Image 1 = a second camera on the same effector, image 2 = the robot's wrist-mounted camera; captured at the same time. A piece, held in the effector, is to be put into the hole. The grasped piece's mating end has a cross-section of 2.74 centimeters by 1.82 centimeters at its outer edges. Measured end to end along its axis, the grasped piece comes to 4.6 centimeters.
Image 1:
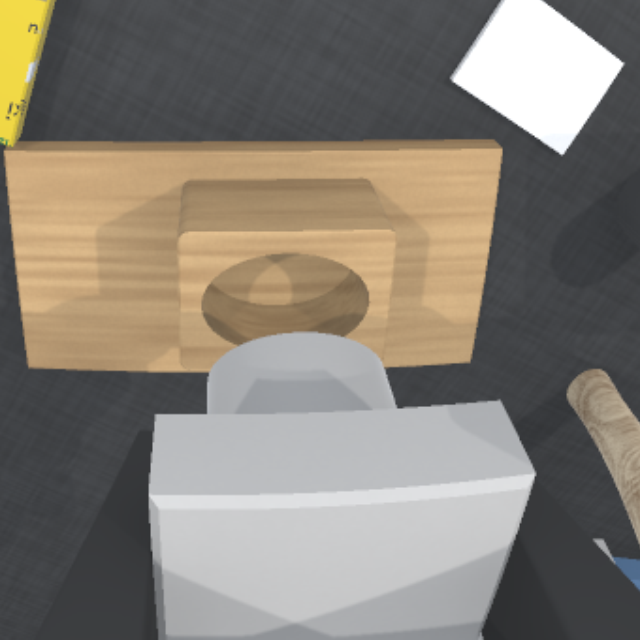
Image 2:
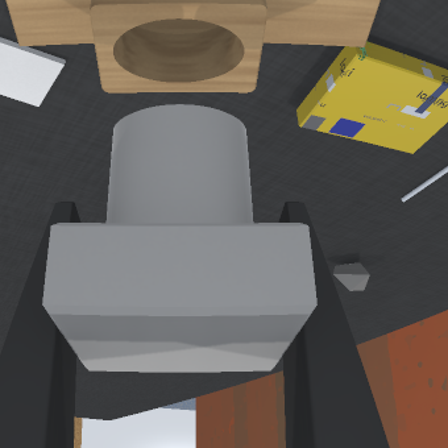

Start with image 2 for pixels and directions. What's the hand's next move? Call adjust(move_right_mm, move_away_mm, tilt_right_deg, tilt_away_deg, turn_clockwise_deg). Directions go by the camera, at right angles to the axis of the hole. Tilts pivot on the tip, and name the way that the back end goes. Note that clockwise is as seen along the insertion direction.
adjust(-0.2, -0.2, 0, 0, 0)
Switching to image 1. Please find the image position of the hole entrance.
(286,305)
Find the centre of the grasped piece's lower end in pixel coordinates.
(296,376)
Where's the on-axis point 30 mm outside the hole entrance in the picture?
(302,409)
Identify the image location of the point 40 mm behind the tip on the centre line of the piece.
(326,575)
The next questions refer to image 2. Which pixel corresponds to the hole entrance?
(178,52)
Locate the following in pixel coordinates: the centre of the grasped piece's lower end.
(179,128)
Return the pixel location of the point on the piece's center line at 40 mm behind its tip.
(179,316)
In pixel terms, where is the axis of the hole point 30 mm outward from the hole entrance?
(178,160)
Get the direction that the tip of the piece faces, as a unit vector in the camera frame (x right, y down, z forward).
[0.00, -0.87, 0.50]
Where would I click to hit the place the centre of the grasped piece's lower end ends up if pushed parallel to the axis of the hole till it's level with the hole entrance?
(179,53)
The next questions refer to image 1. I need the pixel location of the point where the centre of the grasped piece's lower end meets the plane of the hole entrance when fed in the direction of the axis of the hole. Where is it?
(285,304)
